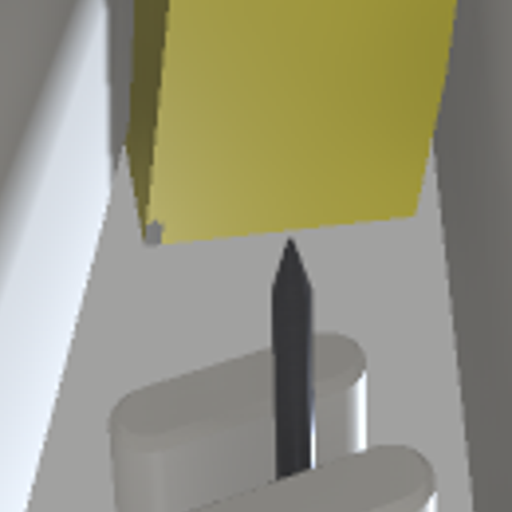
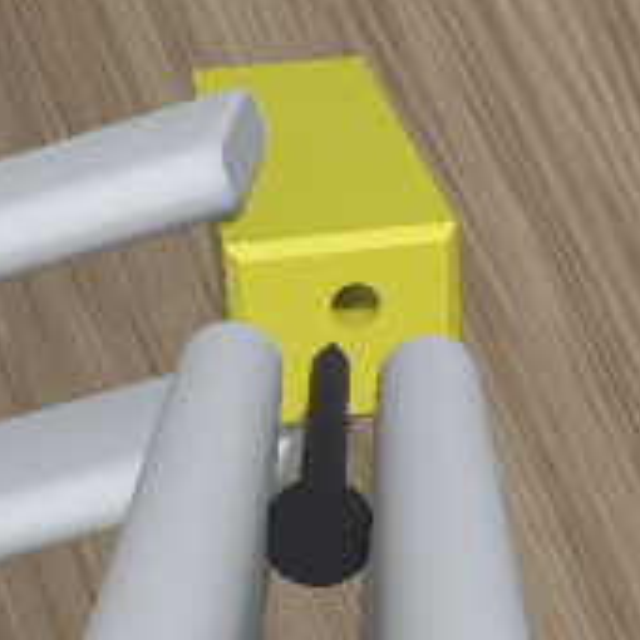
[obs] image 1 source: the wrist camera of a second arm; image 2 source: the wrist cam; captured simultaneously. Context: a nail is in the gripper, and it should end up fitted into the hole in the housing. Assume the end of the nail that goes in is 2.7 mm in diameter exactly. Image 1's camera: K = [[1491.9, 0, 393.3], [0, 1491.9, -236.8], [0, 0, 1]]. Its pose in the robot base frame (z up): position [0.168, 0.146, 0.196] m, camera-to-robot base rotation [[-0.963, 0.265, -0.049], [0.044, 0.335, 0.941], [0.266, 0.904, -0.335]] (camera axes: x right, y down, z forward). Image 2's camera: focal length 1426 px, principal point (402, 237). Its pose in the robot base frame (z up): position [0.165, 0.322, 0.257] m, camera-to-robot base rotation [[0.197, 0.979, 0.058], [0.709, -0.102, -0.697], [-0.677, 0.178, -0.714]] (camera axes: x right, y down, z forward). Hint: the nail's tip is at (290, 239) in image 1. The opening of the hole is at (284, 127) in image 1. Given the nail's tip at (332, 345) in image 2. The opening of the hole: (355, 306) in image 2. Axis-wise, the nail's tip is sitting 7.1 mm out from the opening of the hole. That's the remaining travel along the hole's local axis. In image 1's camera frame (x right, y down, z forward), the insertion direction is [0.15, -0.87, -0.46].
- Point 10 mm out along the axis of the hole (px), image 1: (267, 240)
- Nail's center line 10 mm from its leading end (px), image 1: (293, 361)
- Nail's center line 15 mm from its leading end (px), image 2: (325, 434)
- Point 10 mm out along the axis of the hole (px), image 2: (377, 366)
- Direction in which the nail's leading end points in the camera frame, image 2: [-0.02, -0.29, 0.96]
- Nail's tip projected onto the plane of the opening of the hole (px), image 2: (319, 303)
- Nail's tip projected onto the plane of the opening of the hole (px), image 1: (303, 157)
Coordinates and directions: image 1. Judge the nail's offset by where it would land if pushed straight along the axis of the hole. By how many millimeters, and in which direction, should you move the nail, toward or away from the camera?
2.4 mm away from the camera
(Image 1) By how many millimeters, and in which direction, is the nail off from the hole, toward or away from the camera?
2.4 mm toward the camera
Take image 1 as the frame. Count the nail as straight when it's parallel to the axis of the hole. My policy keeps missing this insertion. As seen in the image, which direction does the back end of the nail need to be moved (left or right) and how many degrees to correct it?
Left, 9 degrees
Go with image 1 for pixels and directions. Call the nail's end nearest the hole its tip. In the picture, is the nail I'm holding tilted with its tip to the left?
Yes
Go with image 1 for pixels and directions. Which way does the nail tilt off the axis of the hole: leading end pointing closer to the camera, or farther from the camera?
Farther
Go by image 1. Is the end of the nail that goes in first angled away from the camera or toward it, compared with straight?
away
